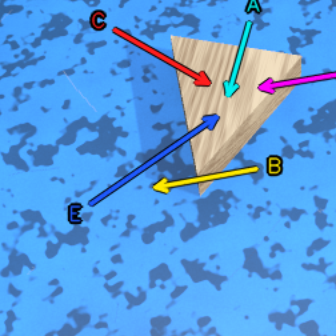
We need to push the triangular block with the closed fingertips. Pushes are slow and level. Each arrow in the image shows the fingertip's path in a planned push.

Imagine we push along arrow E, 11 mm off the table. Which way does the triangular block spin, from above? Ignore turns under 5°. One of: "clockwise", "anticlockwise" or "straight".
anticlockwise
